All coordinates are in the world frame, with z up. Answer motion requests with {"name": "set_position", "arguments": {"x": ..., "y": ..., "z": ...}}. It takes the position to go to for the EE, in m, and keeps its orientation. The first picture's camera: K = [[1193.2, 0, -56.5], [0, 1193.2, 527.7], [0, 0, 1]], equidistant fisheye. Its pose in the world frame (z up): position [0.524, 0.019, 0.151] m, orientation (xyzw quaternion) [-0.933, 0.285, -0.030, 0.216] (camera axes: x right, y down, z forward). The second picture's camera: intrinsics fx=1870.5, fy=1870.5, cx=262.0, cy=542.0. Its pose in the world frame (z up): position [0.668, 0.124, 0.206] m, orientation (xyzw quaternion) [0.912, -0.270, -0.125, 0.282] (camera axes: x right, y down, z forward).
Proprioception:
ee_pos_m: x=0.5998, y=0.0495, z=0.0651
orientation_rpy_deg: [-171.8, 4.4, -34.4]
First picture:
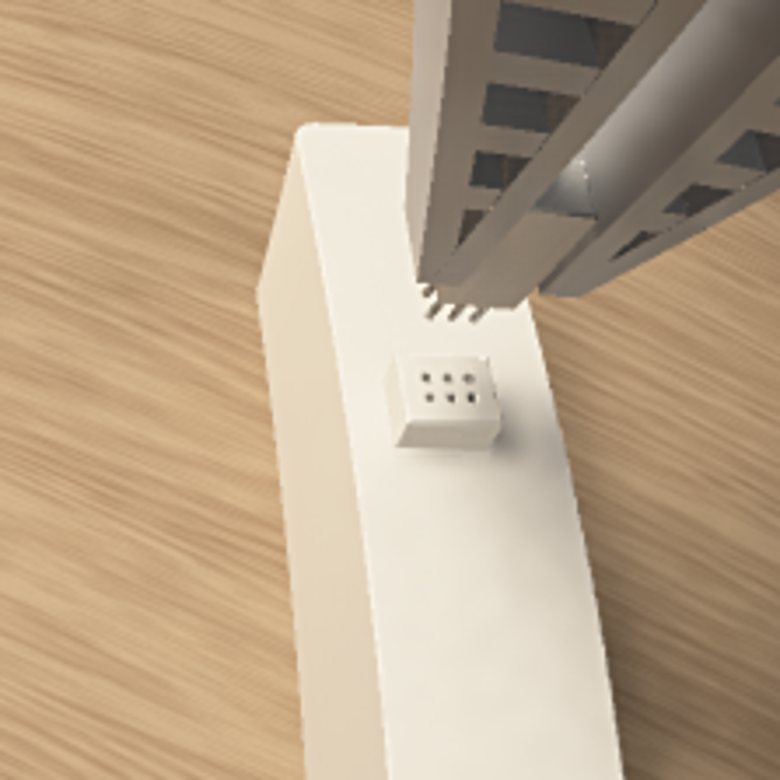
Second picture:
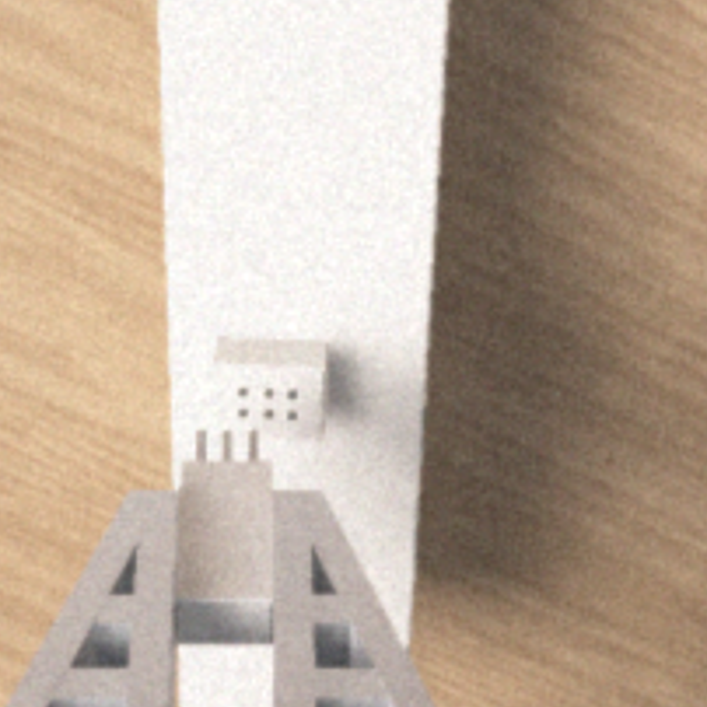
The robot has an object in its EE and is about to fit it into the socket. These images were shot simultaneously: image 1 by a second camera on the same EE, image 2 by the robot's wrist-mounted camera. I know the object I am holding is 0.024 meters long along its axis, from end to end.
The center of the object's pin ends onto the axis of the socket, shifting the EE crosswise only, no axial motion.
{"name": "set_position", "arguments": {"x": 0.6009, "y": 0.0456, "z": 0.0651}}

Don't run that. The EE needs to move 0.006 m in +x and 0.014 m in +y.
{"name": "set_position", "arguments": {"x": 0.6058, "y": 0.0635, "z": 0.0651}}
